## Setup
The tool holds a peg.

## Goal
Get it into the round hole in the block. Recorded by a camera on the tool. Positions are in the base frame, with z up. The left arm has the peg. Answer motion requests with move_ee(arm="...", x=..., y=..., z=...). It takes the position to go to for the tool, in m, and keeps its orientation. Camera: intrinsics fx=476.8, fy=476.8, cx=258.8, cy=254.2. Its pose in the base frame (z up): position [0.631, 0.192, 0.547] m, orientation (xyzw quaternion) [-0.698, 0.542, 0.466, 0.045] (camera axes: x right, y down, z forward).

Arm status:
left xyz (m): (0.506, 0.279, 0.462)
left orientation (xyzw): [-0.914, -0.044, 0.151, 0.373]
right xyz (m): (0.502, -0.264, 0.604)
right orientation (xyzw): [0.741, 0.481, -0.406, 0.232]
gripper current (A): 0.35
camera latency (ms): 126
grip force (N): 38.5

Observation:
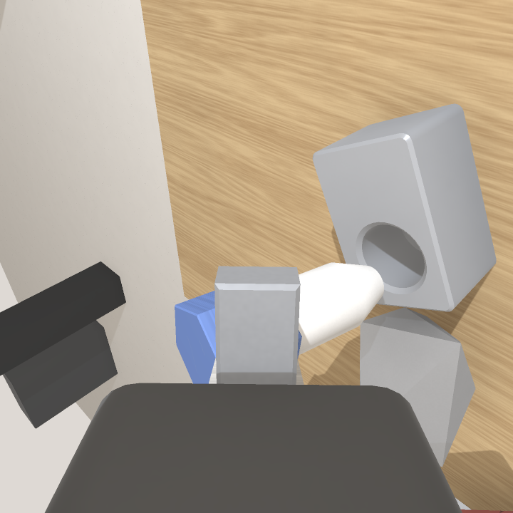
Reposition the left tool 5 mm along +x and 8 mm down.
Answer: move_ee(arm="left", x=0.511, y=0.279, z=0.454)
